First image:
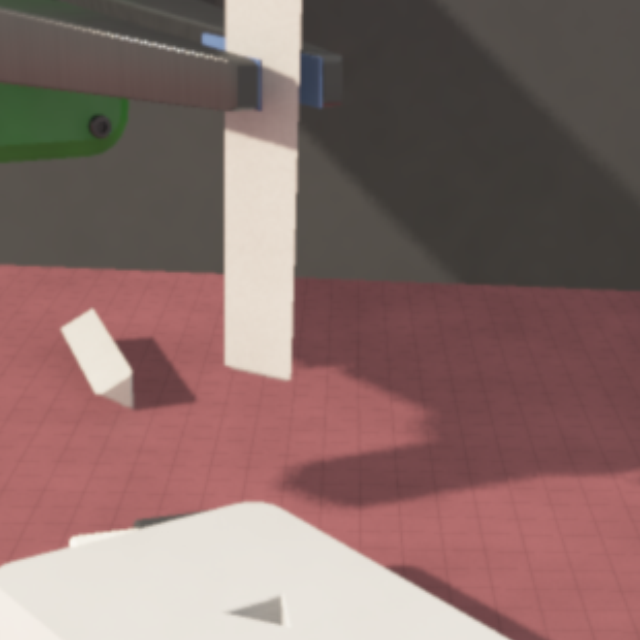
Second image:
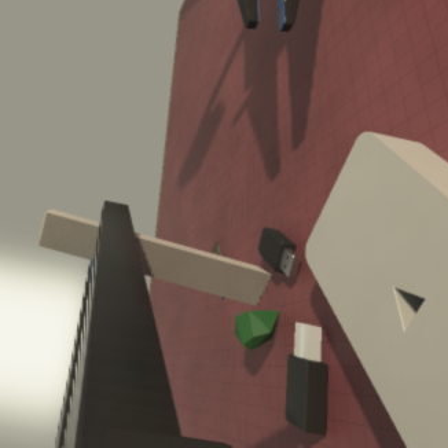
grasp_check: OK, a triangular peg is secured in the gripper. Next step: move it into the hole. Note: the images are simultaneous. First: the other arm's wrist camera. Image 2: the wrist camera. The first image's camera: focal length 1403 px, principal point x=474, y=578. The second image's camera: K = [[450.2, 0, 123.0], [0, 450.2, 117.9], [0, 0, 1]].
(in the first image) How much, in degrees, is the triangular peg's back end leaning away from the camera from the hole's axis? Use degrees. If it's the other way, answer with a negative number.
-5

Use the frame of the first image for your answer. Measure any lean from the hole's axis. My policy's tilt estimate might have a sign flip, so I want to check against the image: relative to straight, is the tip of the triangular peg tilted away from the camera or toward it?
The tip is tilted away from the camera.

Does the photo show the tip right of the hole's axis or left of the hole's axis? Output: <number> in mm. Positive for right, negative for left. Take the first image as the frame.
0

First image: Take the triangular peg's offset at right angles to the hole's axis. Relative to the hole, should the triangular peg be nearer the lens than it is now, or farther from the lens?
Nearer

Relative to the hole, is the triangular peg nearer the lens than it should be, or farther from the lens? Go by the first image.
Farther
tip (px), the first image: x=266, y=369
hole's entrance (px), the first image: x=264, y=610
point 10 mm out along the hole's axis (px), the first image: x=264, y=563
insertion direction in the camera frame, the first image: [-0.06, 0.90, 0.44]
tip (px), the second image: x=263, y=282
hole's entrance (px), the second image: x=407, y=305
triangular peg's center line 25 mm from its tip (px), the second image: x=185, y=261
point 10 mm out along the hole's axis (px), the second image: x=377, y=300
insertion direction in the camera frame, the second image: [0.97, 0.21, 0.08]
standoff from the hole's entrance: 48 mm
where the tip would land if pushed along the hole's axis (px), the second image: x=406, y=309
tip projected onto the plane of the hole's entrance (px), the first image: x=267, y=608

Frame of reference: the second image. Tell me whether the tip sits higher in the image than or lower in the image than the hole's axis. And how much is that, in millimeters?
1 mm lower

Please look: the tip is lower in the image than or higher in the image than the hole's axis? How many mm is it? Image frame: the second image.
1 mm lower
